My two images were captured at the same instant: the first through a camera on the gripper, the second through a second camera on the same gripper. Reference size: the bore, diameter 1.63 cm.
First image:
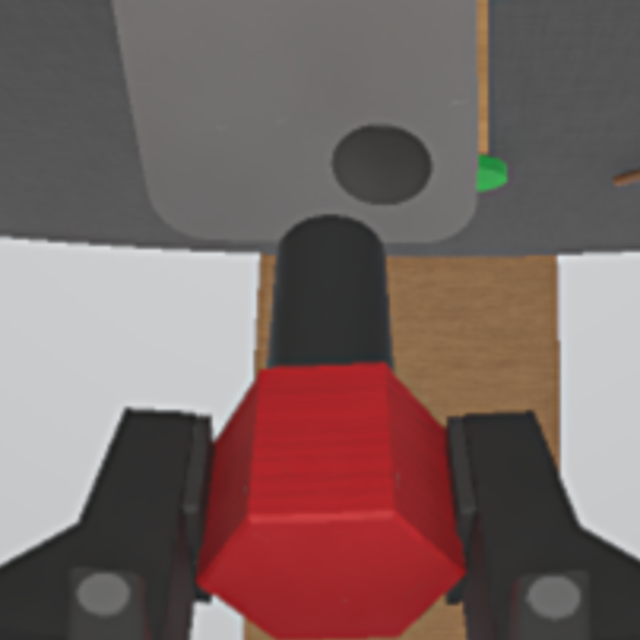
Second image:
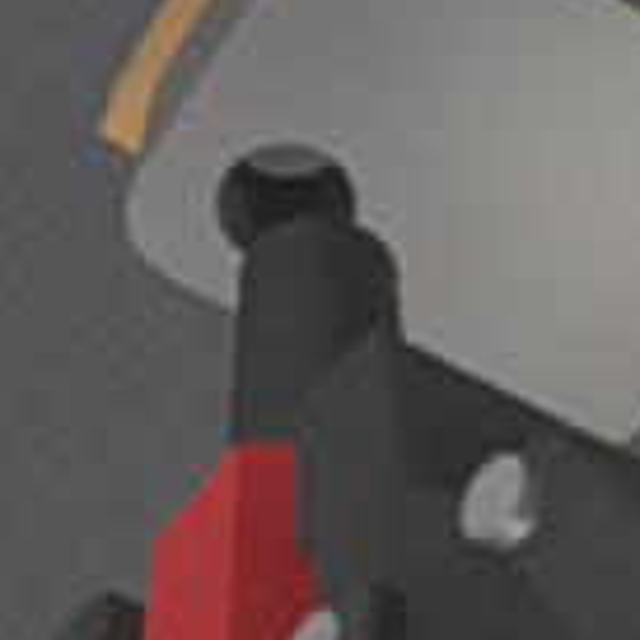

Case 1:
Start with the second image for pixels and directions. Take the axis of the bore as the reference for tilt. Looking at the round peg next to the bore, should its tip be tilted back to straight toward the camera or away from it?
Its tip should be tilted back away from the camera.
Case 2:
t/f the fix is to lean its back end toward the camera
true
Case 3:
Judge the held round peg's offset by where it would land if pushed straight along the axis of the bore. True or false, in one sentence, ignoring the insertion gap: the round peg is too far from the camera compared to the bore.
False, it is not too far from the camera.
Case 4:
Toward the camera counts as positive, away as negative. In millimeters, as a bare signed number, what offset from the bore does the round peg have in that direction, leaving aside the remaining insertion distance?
4.8
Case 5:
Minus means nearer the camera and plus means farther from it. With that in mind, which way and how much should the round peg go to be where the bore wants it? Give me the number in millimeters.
+4.8 mm
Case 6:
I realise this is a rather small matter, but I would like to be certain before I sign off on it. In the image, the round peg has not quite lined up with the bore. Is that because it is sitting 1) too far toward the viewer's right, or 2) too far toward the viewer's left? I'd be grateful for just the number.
1
